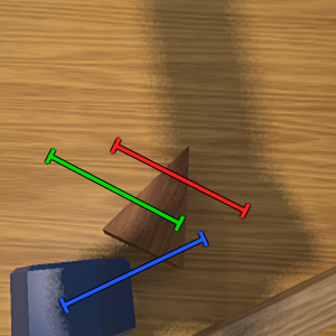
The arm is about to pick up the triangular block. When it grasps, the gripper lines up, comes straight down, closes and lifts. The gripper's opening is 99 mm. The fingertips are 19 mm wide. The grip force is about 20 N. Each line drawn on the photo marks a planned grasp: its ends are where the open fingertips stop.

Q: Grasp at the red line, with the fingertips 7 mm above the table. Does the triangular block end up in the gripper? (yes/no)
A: yes
